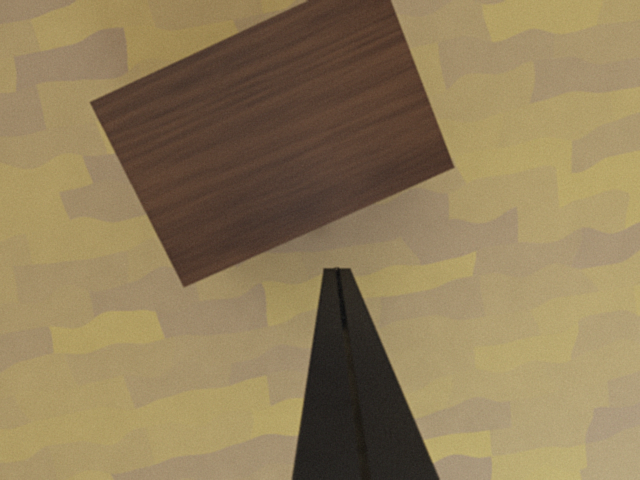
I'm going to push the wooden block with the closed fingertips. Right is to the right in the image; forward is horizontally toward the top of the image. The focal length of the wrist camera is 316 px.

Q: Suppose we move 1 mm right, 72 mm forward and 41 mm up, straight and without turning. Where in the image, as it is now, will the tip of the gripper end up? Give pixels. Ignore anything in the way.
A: [353, 36]

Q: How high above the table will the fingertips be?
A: 53 mm

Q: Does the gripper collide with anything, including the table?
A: Yes.

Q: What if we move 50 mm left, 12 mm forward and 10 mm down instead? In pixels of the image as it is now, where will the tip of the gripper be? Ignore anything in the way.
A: [220, 242]

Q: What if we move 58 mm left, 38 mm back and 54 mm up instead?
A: [123, 464]
